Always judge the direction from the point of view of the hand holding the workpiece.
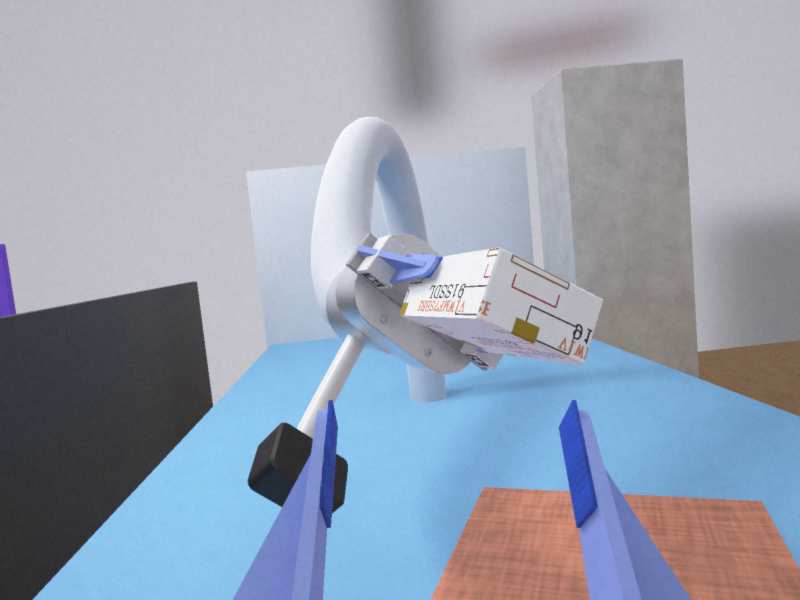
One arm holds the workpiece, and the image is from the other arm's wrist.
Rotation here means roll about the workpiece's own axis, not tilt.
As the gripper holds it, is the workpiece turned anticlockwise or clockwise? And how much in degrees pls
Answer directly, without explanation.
14° clockwise
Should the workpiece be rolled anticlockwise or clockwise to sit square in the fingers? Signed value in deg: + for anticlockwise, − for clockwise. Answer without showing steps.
+14
